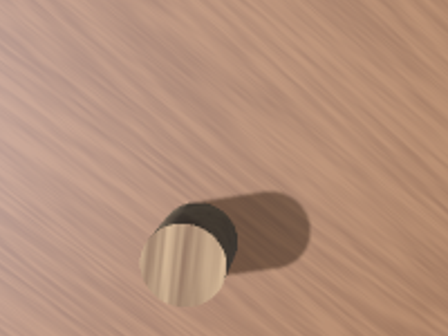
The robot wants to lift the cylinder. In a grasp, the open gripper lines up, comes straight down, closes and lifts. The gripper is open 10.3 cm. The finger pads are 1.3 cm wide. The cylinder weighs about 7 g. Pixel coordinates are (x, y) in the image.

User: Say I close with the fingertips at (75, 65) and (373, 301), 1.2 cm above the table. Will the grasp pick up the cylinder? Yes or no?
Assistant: No
